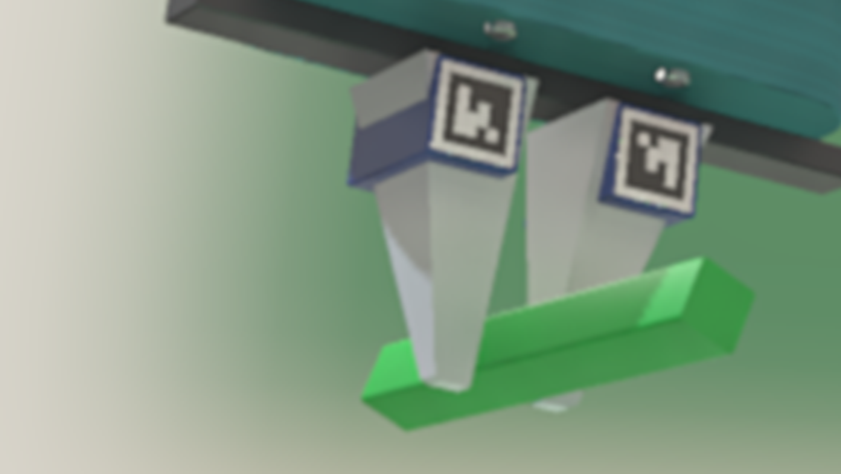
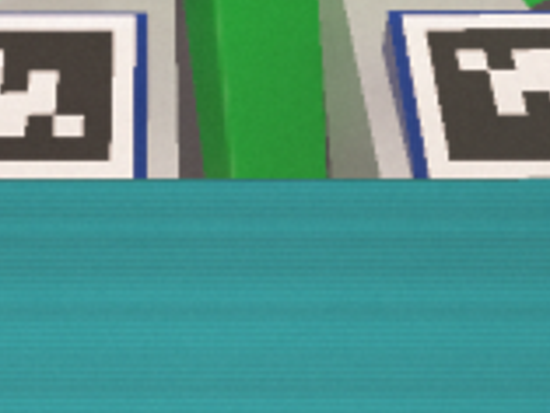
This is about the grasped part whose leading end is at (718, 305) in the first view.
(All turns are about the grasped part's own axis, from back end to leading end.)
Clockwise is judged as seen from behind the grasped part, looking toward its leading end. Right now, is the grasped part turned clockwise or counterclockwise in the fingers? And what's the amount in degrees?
Counterclockwise, 19°

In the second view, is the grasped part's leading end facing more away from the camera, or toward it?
Away

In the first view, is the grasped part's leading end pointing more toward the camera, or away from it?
Toward
